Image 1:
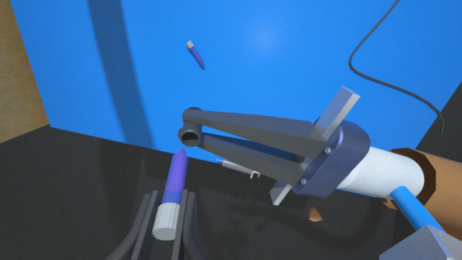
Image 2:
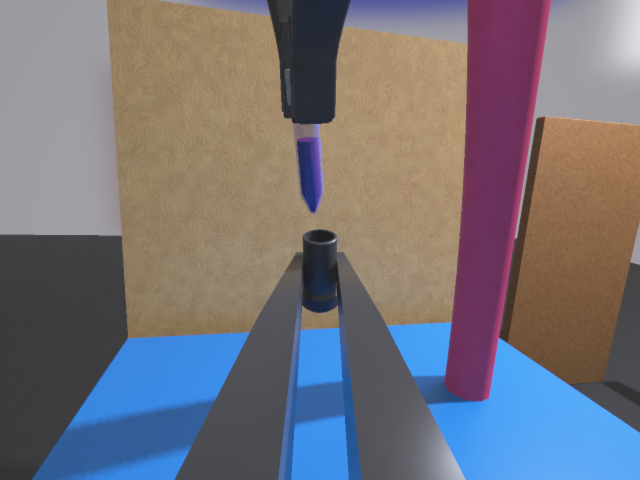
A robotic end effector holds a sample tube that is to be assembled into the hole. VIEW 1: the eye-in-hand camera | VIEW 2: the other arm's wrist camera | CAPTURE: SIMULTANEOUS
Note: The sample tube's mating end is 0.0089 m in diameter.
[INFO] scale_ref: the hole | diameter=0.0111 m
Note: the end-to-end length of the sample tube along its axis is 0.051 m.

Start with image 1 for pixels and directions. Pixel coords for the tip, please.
(182, 148)
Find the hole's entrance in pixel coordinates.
(190, 139)
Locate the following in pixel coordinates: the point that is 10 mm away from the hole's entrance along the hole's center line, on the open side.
(188, 148)
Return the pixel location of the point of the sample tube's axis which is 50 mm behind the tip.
(166, 232)
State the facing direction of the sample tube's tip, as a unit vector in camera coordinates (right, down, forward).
[-0.07, -0.61, 0.79]
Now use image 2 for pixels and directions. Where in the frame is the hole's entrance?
(319, 236)
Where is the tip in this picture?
(313, 213)
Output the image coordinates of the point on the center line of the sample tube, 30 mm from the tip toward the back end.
(307, 133)
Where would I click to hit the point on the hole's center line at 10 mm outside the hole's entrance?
(319, 212)
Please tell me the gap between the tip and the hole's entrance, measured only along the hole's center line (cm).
0.81 cm
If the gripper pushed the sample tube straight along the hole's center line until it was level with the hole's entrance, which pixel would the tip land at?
(313, 232)
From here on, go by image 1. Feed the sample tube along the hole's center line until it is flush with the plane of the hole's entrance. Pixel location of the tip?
(184, 141)
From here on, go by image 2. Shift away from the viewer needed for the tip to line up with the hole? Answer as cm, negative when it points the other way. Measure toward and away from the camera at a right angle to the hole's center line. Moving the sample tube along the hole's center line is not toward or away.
-0.36
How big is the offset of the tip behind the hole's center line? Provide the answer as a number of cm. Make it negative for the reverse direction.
+0.36
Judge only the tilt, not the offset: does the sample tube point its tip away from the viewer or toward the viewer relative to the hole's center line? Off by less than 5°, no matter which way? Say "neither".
neither
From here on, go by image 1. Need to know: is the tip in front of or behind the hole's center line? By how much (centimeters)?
Behind, 0.23 cm
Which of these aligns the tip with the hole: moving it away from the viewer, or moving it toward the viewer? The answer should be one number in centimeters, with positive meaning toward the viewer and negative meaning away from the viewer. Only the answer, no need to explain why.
+0.23
